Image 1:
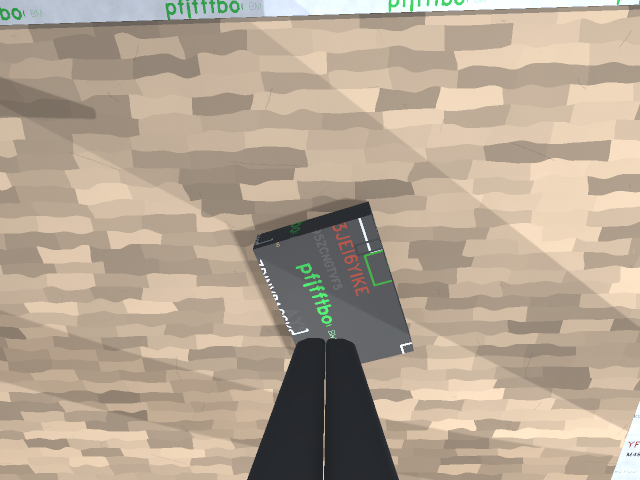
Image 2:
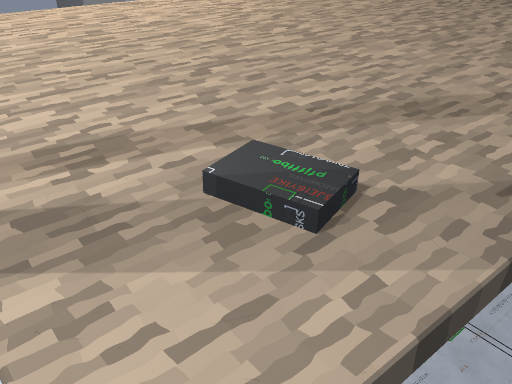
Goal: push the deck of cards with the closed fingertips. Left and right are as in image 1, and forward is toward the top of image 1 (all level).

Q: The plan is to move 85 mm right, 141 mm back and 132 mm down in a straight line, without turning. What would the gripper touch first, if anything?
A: Nothing
